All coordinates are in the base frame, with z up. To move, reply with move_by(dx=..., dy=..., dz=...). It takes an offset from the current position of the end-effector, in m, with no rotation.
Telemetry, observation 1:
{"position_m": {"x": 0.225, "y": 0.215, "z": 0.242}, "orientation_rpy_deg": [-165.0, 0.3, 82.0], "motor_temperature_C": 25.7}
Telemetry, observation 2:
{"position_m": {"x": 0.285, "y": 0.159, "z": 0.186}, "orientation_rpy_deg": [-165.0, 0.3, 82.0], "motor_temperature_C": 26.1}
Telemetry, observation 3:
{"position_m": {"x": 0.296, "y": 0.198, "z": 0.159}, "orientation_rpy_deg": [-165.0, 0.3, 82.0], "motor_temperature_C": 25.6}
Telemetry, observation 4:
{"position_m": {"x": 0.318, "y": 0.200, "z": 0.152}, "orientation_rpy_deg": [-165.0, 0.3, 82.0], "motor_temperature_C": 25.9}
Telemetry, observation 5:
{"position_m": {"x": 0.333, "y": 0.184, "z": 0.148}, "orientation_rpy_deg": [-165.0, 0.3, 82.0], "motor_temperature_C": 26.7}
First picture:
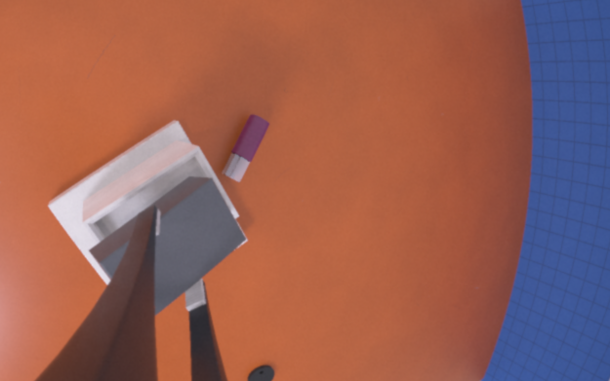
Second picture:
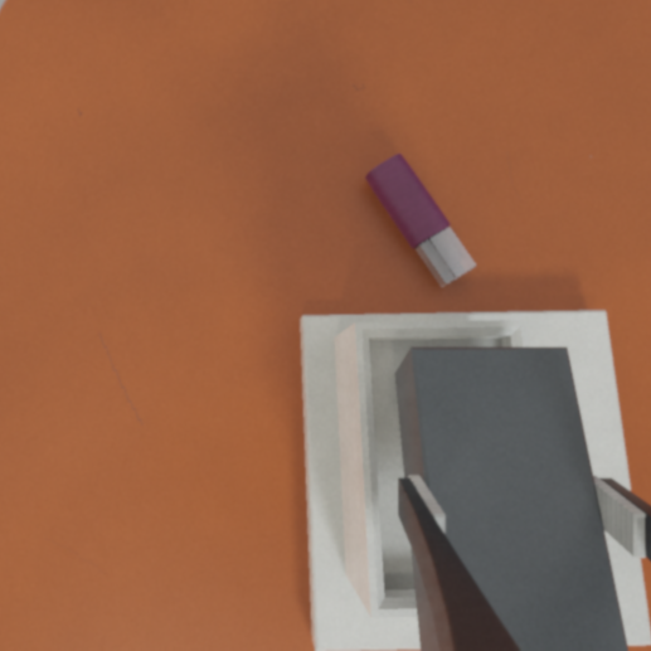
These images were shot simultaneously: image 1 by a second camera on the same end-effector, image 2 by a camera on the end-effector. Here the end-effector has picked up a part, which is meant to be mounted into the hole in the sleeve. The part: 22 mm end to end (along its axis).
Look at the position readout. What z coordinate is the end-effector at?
0.148

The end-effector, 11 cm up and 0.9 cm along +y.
move_by(dx=0.000, dy=0.009, dz=0.110)

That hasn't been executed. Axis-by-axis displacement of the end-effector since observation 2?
{"x": 0.048, "y": 0.025, "z": -0.038}
